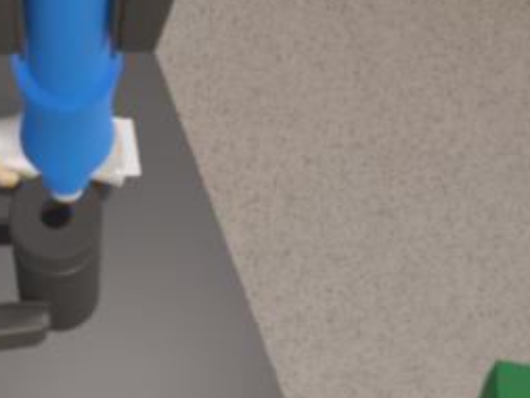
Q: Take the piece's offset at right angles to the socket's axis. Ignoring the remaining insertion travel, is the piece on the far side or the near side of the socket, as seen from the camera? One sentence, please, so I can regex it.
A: It is on the near side.

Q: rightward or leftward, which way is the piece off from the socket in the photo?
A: rightward

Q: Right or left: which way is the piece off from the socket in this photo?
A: It's off to the right.

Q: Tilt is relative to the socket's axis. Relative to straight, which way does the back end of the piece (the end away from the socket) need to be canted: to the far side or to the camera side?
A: Far side
